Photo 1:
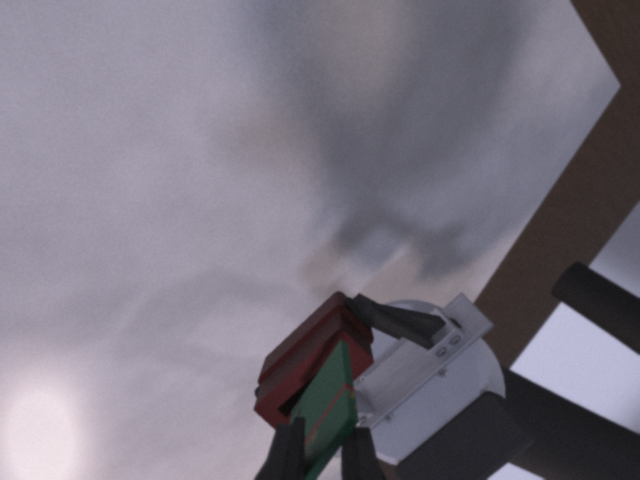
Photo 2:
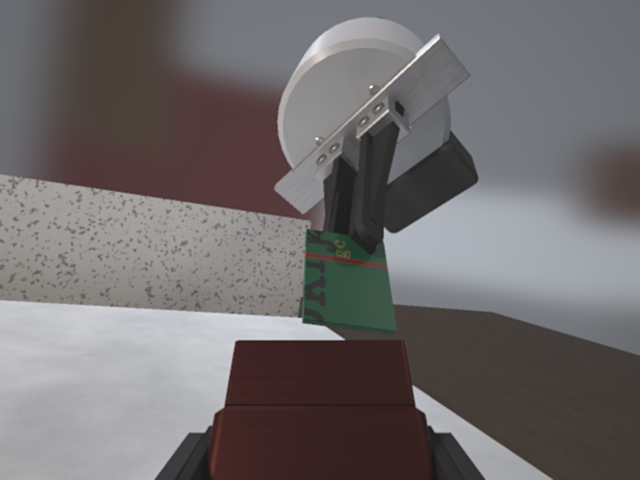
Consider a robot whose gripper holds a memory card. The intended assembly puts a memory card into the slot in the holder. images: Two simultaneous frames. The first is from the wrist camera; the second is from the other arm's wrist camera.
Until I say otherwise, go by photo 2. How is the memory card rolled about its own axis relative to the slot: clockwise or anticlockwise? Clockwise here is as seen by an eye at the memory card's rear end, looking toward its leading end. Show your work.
Across its leading end, its midline runs from (302, 321) to (395, 333)
Matched to the slot, that would run from (301, 327) to (398, 327)
So it's rolled about 13° anticlockwise
=> anticlockwise
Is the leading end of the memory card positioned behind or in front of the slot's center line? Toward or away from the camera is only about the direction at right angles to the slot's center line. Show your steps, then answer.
Photo 2: leading end at (349, 327), slot at (320, 358)
Photo 1: leading end at (319, 377), slot at (312, 385)
Let g be the gap along the axis, d the offset away from photo 2's camera, and s the offset to the right in photo 2
s ≈ 7.3 mm
In photo 2 it looks 7.3 mm out along the axis: 0.86 g - 0.51 d + 0.02 s = 7.3
In photo 1 it looks 1.4 mm across the axis (right is positive): -0.73 d + 0.68 s = 1.4
Solving: g = 11.2 mm, d = 4.9 mm
=> behind
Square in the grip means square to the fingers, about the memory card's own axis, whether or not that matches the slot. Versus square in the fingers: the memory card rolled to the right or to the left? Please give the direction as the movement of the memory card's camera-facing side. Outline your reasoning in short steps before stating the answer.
Across its leading end, its midline runs from (302, 321) to (395, 333)
Square in the fingers, that would run from (314, 308) to (381, 345)
So it's rolled about 31° to the left
=> left
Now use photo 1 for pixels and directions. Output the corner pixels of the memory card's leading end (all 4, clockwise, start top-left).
(340, 339), (347, 343), (298, 415), (291, 411)
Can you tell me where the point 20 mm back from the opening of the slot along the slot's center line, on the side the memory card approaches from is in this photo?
(309, 428)
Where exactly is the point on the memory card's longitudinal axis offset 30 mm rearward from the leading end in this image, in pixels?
(318, 461)
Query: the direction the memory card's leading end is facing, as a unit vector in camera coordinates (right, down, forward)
[0.00, -0.20, 0.98]
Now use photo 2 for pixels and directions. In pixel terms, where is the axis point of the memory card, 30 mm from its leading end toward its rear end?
(345, 241)
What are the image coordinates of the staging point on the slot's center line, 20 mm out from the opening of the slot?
(320, 288)
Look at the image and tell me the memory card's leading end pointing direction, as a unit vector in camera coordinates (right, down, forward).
[0.00, 0.71, -0.70]
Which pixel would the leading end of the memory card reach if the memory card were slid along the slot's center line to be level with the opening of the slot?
(352, 368)
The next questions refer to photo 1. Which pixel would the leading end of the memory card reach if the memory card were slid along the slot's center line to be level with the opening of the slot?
(320, 358)
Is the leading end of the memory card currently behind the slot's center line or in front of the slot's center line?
in front
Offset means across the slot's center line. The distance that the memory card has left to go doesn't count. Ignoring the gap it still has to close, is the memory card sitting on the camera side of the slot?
Yes
